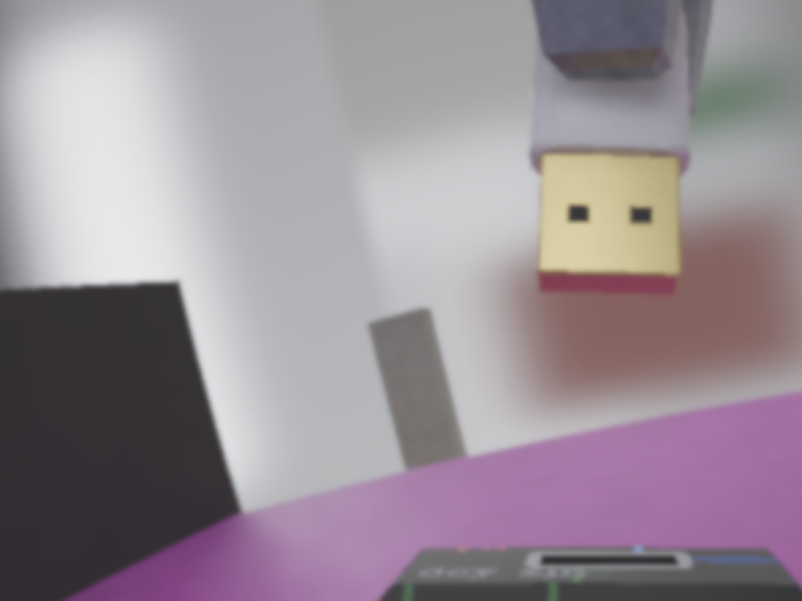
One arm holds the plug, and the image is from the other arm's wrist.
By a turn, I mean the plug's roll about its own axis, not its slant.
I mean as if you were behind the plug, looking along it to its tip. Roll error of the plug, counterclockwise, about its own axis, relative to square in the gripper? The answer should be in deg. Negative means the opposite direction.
14
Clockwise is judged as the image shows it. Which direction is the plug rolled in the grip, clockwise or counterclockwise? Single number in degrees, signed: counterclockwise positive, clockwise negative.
-14
